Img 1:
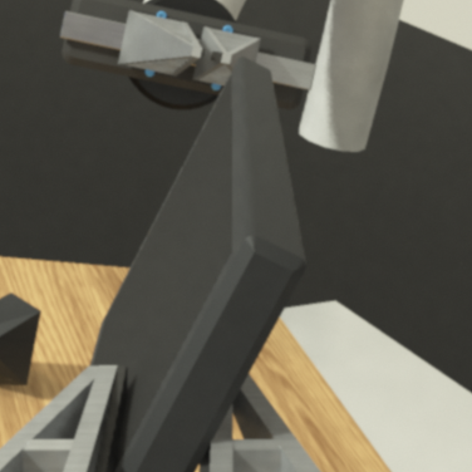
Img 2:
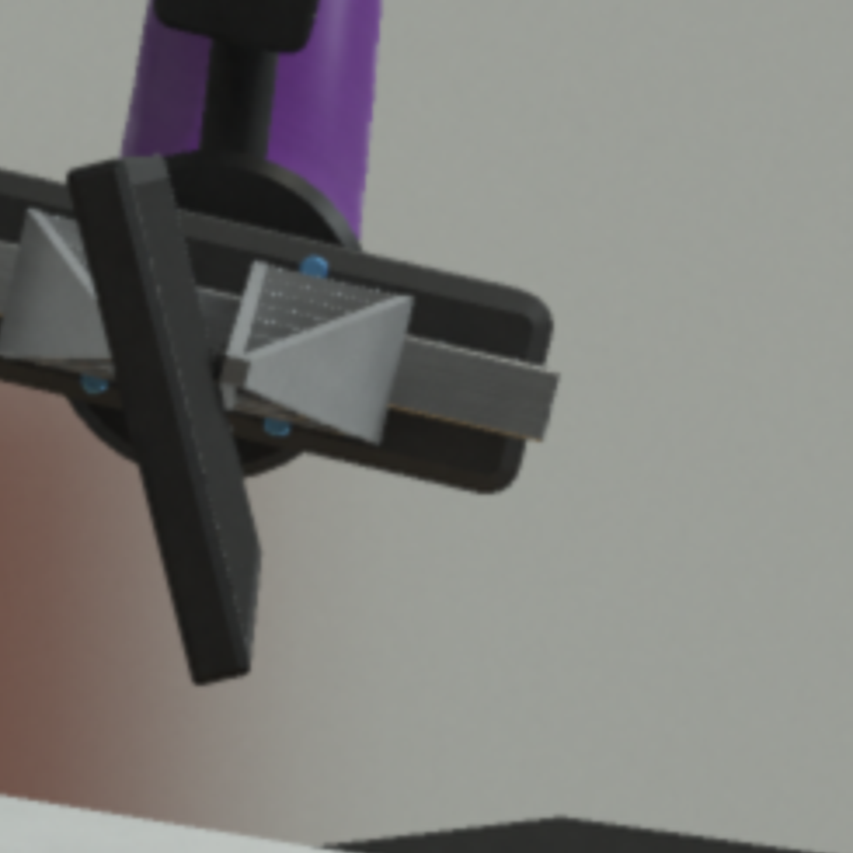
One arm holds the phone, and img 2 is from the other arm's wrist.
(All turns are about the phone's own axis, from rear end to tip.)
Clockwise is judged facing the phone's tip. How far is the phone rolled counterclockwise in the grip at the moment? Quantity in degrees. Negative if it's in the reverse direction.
+27.0

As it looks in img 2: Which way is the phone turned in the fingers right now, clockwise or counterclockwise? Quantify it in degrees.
counterclockwise, 27.0°

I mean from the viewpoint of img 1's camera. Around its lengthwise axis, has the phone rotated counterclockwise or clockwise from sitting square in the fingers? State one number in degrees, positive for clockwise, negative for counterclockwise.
+27.0

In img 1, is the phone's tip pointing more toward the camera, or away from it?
away

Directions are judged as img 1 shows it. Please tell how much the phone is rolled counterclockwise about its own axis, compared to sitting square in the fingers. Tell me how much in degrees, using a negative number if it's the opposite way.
-27.0
